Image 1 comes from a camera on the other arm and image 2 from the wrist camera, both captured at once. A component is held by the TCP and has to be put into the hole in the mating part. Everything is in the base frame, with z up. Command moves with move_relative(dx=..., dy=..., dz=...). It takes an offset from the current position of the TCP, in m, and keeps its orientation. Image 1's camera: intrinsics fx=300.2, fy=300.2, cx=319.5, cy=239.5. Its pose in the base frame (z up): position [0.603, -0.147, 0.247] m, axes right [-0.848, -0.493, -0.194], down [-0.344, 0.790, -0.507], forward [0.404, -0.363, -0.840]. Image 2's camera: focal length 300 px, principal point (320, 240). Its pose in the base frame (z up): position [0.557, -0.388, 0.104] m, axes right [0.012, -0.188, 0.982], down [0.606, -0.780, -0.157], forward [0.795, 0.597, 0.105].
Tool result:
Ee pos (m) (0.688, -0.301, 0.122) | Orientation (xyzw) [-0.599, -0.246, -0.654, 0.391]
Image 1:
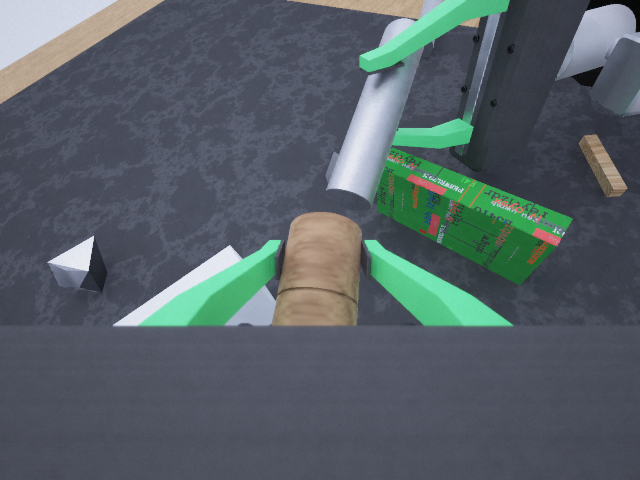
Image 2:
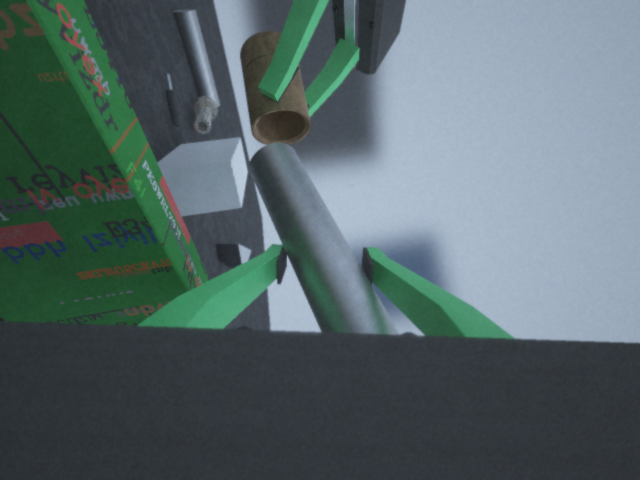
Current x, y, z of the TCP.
(0.688, -0.301, 0.122)
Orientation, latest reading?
[-0.599, -0.246, -0.654, 0.391]
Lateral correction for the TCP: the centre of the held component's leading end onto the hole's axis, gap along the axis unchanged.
move_relative(dx=0.008, dy=0.004, dz=0.009)
